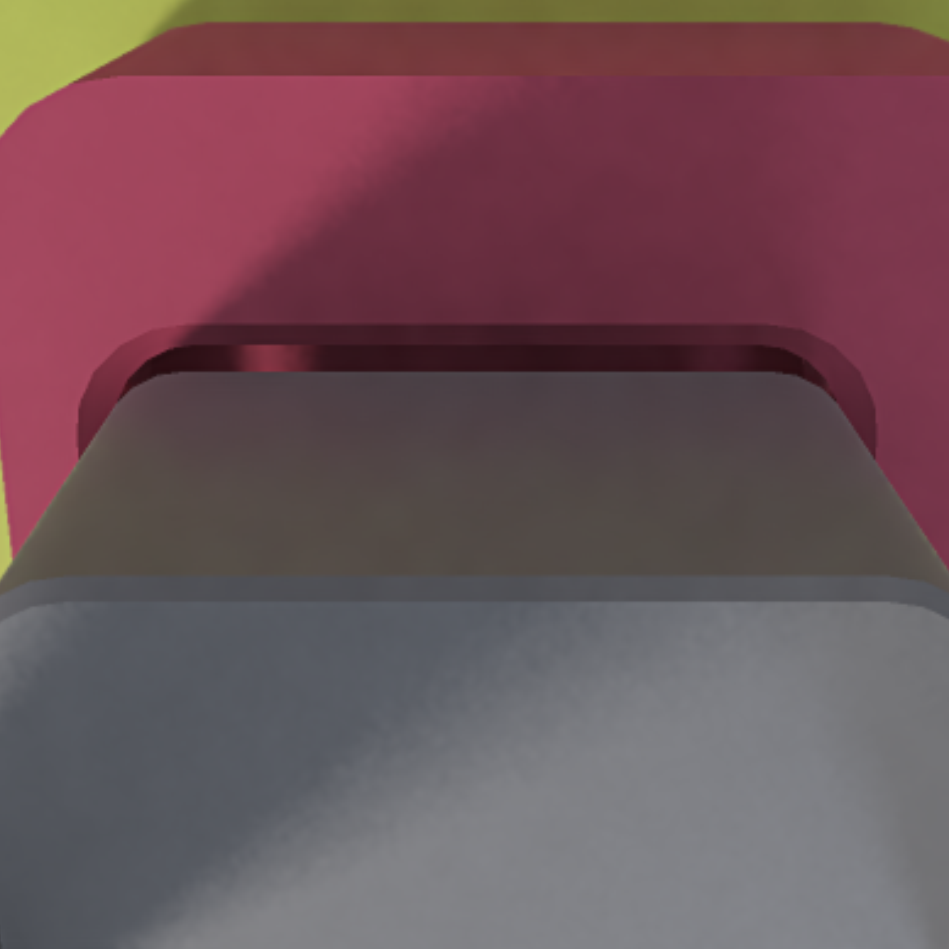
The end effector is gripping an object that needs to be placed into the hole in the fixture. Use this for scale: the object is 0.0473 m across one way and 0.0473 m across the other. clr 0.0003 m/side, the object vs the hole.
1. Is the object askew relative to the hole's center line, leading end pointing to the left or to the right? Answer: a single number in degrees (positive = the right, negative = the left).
0
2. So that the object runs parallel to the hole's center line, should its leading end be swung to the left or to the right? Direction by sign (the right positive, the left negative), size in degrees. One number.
0
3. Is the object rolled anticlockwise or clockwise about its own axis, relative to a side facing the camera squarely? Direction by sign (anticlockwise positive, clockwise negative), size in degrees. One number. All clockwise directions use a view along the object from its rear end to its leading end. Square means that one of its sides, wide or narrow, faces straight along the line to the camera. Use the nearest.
0
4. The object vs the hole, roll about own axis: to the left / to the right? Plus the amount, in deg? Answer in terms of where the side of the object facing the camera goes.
0°
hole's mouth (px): (476, 683)
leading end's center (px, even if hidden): (477, 697)
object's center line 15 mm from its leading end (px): (477, 838)
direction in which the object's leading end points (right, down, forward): [0.00, -0.32, 0.95]
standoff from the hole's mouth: 2 mm
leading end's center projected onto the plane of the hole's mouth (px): (477, 682)
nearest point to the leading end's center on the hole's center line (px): (476, 698)
